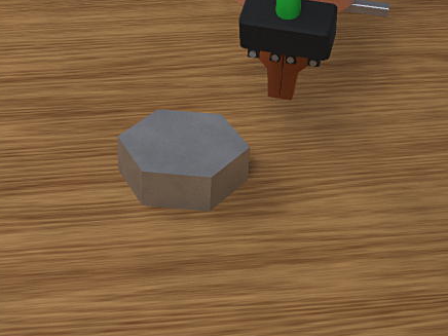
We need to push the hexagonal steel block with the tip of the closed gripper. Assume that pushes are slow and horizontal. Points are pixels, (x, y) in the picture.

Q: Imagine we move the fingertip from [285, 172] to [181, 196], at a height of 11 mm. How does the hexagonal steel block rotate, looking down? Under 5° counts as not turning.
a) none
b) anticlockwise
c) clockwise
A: c

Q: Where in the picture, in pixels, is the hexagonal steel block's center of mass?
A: [182, 158]
